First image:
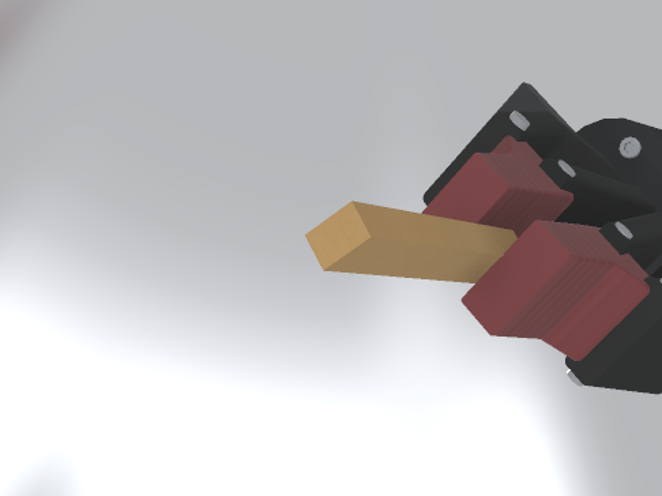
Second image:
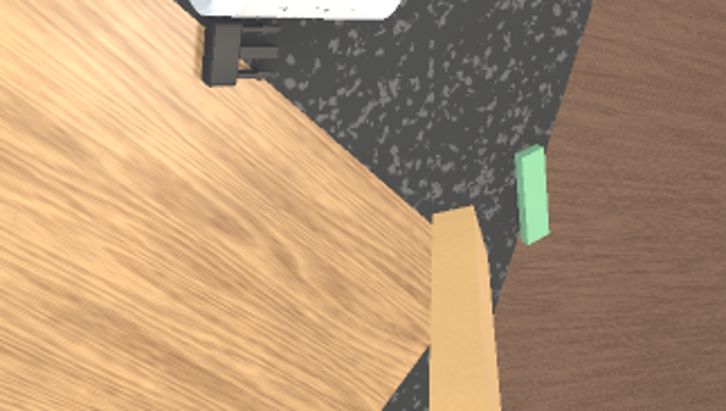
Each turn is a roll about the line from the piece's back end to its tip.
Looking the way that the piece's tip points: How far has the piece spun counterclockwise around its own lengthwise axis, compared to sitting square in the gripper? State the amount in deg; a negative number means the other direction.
12
